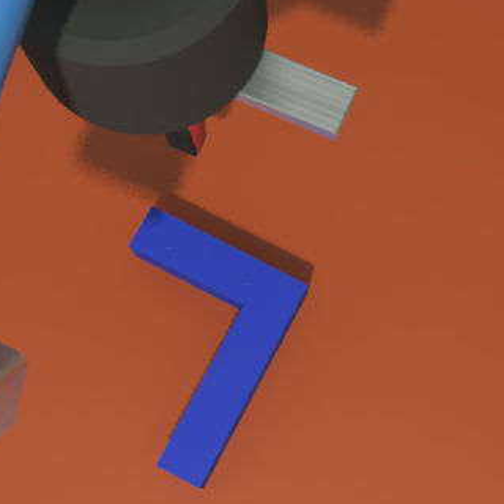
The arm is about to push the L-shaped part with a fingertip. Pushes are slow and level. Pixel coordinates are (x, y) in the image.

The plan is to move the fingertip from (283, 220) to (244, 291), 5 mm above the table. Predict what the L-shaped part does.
It slides along with almost no turn.
